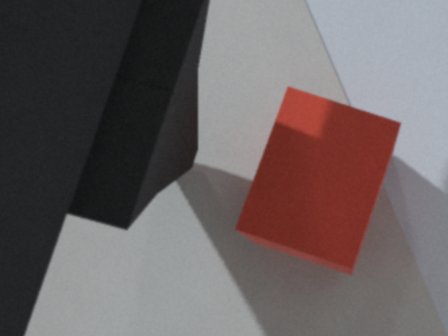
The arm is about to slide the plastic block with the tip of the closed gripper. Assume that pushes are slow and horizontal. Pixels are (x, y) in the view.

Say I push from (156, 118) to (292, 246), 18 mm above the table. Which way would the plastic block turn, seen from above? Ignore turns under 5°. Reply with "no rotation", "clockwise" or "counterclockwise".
counterclockwise
